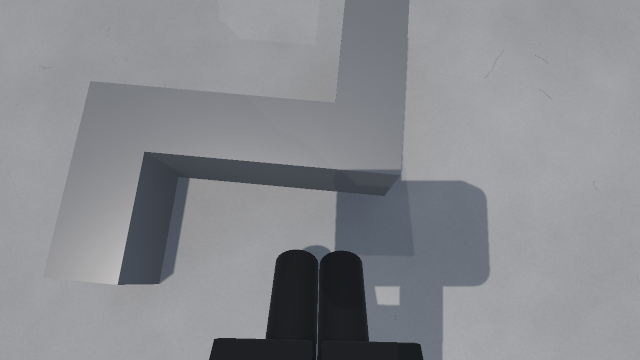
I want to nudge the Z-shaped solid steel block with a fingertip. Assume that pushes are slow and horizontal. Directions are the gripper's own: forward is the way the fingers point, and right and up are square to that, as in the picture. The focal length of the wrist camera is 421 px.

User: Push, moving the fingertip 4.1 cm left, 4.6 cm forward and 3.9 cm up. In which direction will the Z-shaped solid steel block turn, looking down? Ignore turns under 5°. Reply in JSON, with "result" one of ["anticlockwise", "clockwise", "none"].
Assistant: {"result": "none"}

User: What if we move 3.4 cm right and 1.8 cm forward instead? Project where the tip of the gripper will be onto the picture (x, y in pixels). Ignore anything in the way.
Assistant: (417, 224)

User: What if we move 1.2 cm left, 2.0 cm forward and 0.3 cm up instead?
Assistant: (284, 212)

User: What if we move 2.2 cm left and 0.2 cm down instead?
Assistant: (248, 265)

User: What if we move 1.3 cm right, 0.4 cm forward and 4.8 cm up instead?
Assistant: (376, 118)
